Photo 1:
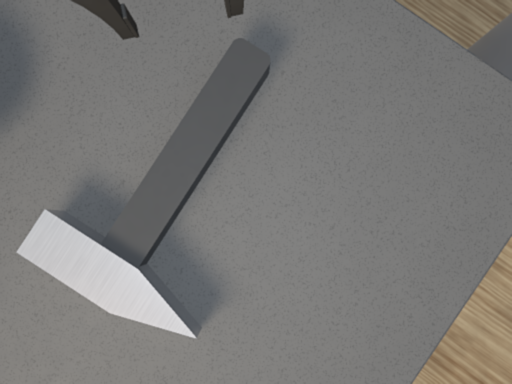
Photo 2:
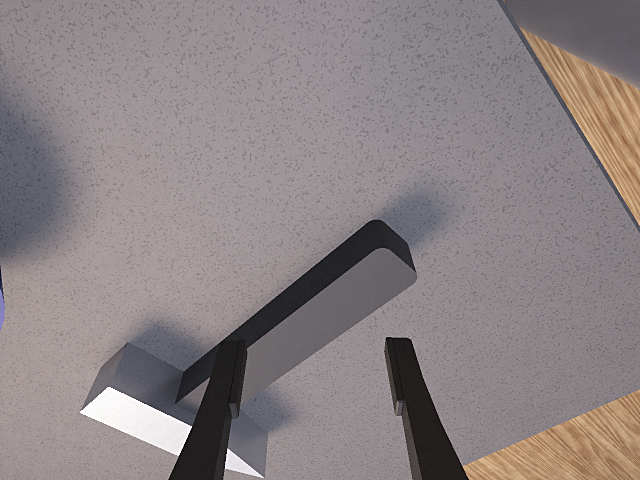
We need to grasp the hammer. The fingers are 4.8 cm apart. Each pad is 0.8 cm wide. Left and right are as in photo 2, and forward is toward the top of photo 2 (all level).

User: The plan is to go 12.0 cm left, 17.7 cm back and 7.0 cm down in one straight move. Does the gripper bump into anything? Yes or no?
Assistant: Yes
